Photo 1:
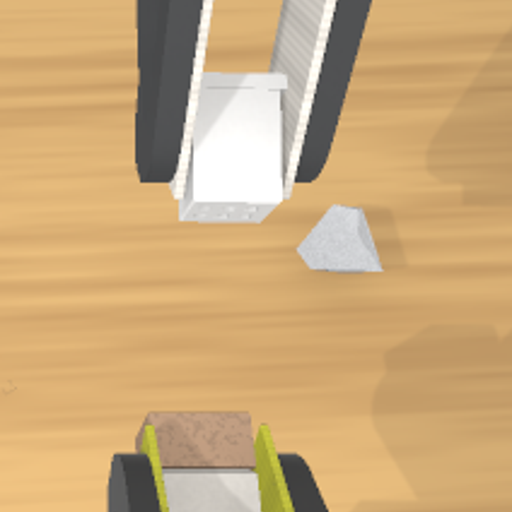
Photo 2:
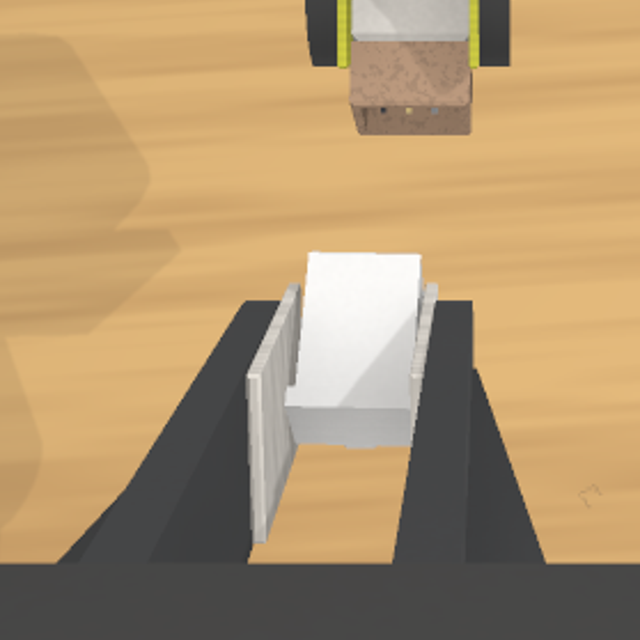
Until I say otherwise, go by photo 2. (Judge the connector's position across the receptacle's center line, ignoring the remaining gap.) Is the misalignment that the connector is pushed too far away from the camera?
No
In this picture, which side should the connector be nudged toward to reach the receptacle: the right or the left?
It should be nudged toward the right.
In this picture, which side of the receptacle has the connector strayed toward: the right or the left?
It has strayed toward the left.
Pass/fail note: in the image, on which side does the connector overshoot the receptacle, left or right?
Left
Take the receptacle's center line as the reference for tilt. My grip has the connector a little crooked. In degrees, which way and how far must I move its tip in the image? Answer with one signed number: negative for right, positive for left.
2.3°
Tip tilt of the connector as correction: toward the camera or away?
As correction, the tip should be tilted 14.0° toward the camera.
